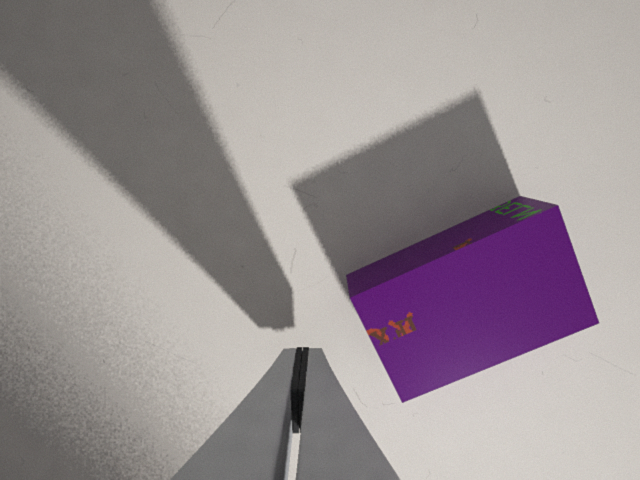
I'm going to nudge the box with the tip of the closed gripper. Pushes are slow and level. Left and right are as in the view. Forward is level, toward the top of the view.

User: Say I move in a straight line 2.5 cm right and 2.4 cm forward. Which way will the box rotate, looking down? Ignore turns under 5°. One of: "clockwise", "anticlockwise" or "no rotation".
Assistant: clockwise

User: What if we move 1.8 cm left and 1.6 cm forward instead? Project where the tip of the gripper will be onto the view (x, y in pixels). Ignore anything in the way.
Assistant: (254, 324)
